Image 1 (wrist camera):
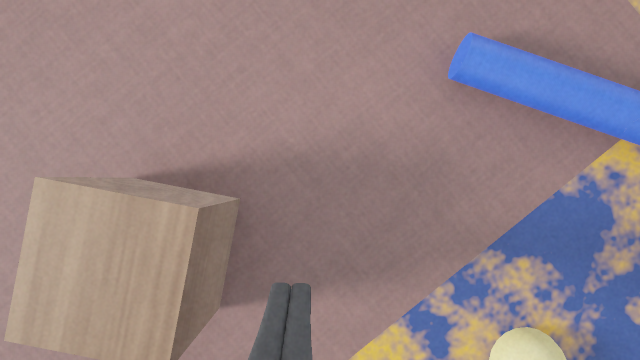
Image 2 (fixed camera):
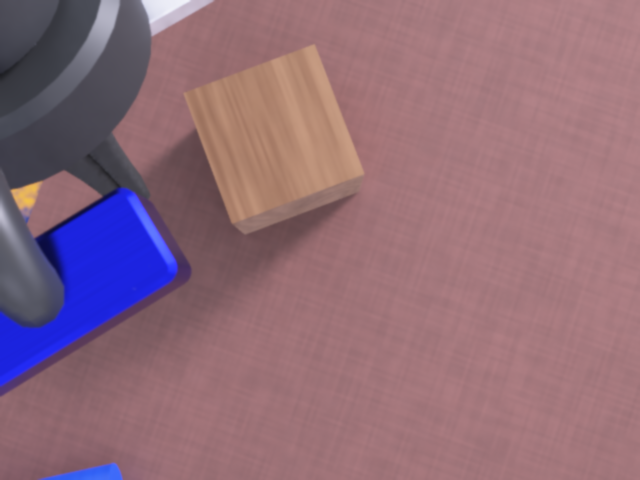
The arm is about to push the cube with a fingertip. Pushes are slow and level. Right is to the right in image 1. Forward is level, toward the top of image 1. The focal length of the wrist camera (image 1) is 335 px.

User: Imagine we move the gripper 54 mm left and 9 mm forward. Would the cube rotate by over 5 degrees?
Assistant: No.
